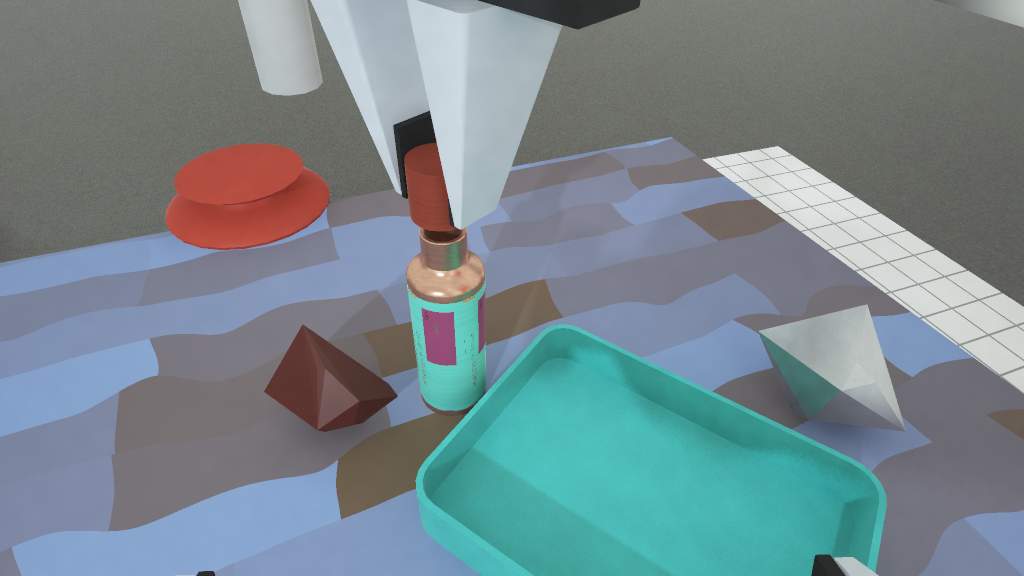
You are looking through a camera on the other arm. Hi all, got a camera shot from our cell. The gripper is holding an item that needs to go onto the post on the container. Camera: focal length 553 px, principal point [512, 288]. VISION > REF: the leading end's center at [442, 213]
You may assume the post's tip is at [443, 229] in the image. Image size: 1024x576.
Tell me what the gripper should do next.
It's lined up and straight, so slide it straight on.
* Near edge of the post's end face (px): [444, 244]
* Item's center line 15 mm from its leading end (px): [439, 176]
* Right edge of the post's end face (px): [466, 228]
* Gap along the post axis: 7.3 mm
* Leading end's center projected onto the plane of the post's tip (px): [443, 230]
